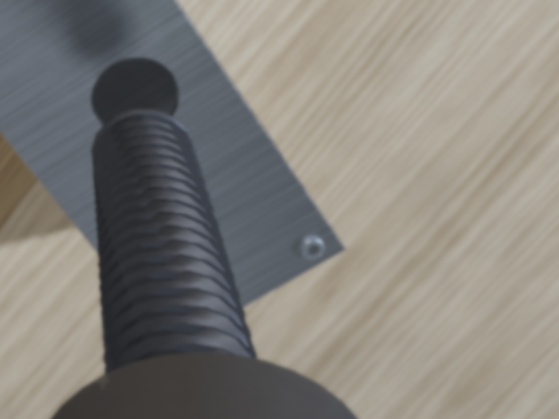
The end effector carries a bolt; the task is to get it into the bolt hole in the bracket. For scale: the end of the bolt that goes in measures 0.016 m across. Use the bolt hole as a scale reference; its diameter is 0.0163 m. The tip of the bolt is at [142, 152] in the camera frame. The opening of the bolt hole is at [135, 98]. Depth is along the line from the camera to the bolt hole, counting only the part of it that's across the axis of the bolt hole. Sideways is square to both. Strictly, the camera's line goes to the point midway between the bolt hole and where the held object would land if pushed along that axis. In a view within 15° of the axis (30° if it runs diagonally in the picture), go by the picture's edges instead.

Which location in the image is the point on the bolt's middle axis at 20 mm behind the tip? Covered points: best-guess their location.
[157, 235]

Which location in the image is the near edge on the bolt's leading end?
[127, 112]

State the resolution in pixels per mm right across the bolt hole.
5.5

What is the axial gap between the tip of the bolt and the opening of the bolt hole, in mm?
24

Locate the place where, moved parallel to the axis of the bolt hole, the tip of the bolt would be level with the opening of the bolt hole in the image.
[117, 83]

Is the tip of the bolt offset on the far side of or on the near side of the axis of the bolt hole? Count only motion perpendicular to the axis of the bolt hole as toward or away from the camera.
Near side

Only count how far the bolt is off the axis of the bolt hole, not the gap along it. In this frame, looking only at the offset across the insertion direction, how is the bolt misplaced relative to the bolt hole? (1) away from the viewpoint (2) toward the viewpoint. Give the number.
2

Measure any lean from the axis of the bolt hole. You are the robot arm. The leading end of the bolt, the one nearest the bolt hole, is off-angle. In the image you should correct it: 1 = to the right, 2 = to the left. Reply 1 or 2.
2
